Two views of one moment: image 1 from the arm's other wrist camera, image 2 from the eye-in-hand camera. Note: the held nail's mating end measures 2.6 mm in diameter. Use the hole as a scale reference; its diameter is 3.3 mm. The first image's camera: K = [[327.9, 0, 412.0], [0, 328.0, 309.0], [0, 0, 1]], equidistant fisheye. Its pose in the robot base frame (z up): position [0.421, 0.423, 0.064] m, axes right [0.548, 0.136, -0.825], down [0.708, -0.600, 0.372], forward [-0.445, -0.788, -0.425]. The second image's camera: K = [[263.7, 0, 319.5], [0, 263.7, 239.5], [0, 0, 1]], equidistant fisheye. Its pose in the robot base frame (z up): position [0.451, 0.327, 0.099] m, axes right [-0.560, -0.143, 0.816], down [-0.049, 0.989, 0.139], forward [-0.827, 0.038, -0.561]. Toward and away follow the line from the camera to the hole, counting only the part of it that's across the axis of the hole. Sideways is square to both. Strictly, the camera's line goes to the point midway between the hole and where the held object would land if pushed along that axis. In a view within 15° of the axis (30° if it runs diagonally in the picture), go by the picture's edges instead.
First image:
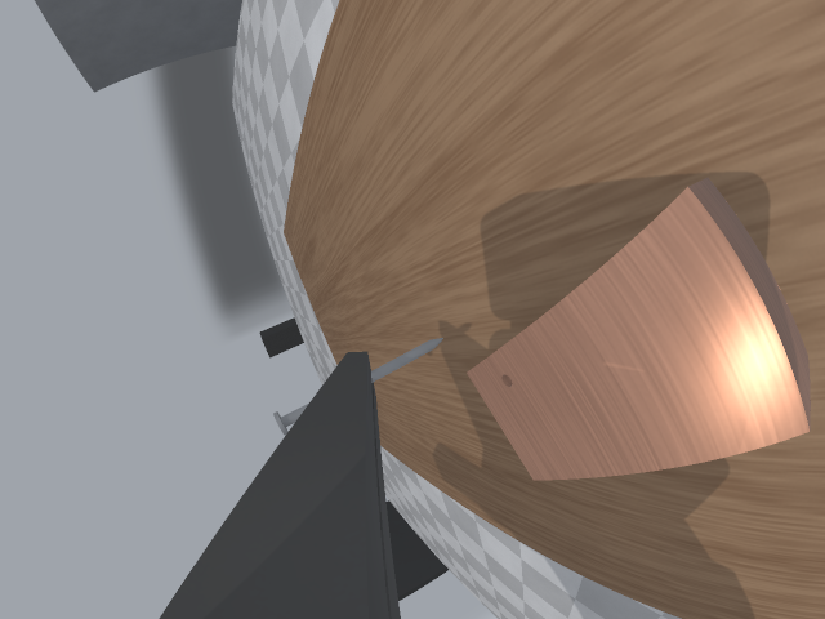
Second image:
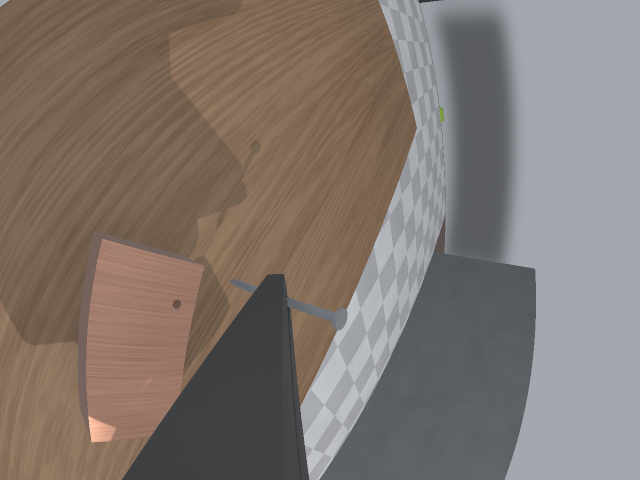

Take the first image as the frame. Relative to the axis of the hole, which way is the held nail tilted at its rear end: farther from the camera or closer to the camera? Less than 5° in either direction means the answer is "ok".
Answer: ok
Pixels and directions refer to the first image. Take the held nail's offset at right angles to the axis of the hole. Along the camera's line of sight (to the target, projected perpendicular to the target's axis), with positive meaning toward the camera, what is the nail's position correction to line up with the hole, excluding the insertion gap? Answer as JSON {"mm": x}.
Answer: {"mm": 13.0}
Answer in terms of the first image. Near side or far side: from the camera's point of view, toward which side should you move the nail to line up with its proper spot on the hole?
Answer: Near side
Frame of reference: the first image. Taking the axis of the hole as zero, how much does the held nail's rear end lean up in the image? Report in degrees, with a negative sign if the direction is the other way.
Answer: -1
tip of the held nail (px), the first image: (443, 338)
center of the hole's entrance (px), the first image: (507, 380)
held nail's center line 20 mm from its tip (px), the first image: (379, 372)
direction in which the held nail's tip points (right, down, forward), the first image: [0.82, -0.39, 0.41]
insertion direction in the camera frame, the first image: [0.83, -0.37, 0.42]
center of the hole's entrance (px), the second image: (176, 304)
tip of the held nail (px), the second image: (229, 280)
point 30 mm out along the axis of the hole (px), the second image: (228, 341)
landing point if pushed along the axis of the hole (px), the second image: (226, 278)
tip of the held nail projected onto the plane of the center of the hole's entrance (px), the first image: (448, 335)
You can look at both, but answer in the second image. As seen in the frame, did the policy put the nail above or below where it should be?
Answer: Above
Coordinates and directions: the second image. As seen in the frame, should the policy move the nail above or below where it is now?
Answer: Below
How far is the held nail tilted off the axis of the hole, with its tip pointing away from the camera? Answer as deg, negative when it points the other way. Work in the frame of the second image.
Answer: +1
